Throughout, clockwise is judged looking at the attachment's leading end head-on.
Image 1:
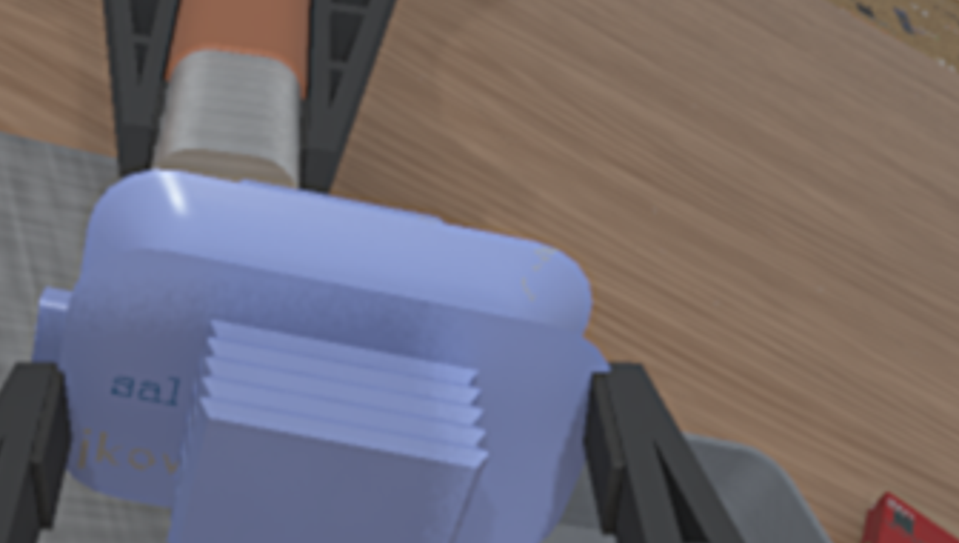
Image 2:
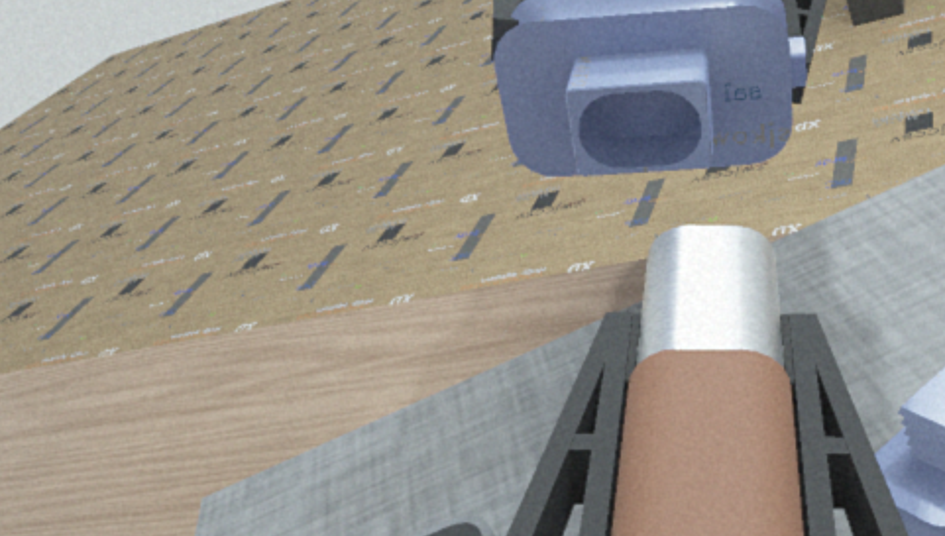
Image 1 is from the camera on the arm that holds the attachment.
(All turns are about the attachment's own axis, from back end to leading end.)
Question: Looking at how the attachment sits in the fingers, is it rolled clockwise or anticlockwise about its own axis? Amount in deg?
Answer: Anticlockwise, 13 degrees
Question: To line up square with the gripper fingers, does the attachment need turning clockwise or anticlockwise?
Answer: Clockwise
